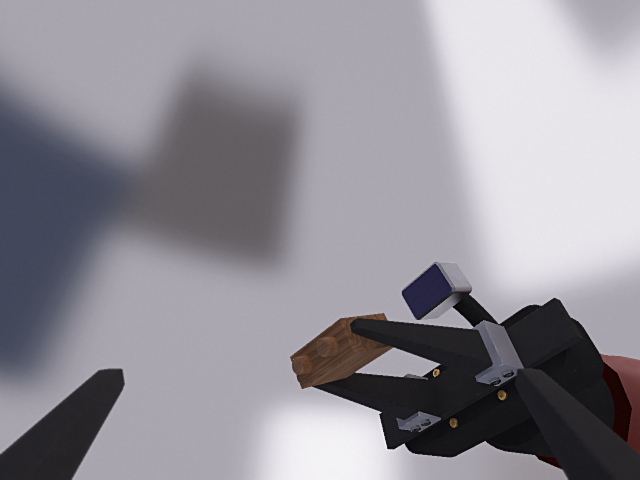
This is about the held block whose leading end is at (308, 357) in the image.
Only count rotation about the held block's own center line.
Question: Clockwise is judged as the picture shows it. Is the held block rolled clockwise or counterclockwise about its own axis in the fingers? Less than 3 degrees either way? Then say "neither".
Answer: Clockwise
